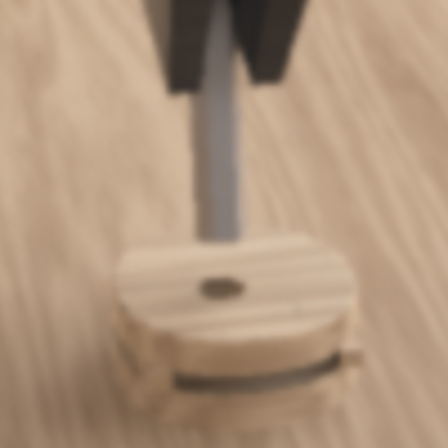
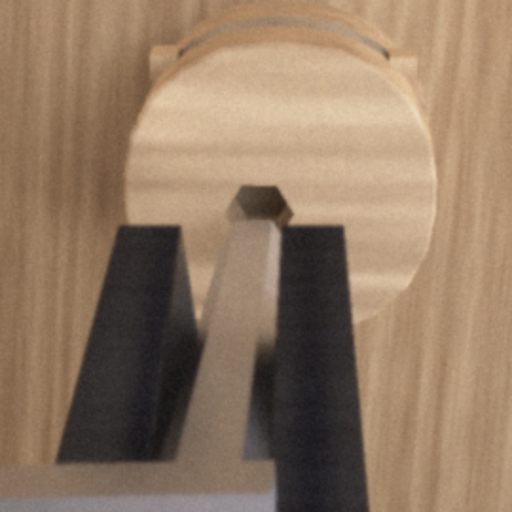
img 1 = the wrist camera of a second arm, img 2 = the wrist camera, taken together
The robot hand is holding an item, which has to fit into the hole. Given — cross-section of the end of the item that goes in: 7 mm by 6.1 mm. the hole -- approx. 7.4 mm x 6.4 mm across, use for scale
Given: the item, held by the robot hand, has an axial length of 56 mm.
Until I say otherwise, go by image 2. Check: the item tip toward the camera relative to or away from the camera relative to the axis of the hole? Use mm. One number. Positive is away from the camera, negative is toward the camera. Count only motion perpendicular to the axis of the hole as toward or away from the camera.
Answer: 0.0
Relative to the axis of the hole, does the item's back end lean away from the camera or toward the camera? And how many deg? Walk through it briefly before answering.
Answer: If it were straight, the item would be seen about 31° from end-on
It's seen about 15° from end-on
Its back end leans 31 - 15 = 16° toward the camera, so its tip points away from the camera
So: Toward, 16°
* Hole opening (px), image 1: (220, 288)
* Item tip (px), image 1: (221, 240)
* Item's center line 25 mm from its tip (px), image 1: (212, 53)
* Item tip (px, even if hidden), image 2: (254, 250)
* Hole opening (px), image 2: (259, 213)
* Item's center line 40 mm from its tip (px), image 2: (223, 430)
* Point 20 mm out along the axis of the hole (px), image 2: (242, 330)
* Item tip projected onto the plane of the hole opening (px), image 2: (260, 213)
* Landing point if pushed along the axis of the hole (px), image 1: (221, 288)
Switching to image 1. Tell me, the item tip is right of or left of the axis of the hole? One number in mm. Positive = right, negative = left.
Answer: 0.1
